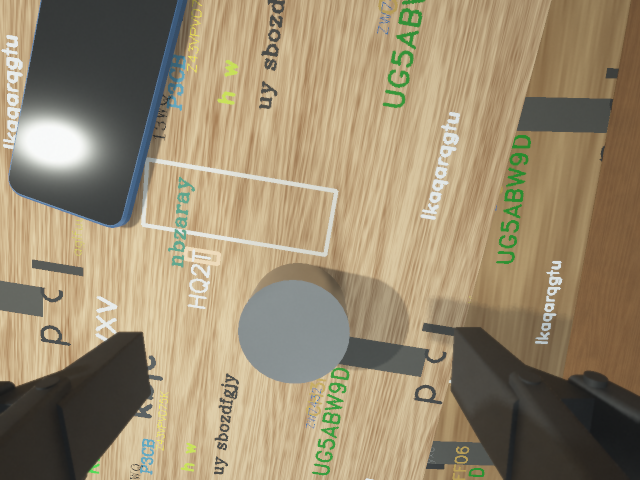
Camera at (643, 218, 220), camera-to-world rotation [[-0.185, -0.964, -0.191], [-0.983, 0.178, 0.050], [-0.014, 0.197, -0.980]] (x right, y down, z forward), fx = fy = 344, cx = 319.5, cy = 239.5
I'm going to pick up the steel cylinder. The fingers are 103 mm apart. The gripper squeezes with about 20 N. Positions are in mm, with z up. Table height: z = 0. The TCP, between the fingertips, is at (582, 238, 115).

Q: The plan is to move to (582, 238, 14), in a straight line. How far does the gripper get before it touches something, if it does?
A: All the way
